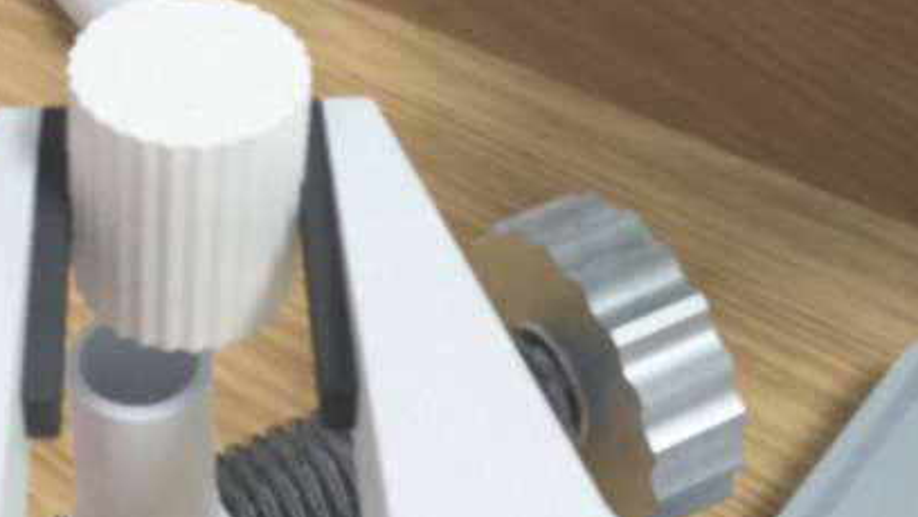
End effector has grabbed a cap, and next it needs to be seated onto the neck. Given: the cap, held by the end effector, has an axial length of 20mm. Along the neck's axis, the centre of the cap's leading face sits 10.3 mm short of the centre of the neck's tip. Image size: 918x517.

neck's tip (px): (139, 358)
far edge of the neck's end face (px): (137, 303)
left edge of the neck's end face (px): (65, 362)
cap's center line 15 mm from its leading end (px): (187, 116)
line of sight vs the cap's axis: 45 degrees
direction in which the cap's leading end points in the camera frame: [-0.02, 0.84, 0.55]
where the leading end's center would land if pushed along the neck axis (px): (186, 357)
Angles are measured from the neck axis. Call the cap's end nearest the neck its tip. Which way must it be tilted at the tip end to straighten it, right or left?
right
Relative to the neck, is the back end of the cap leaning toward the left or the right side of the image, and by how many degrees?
Toward the right side, 2 degrees
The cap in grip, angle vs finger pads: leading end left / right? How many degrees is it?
left, 2 degrees
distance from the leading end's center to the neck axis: 4 mm
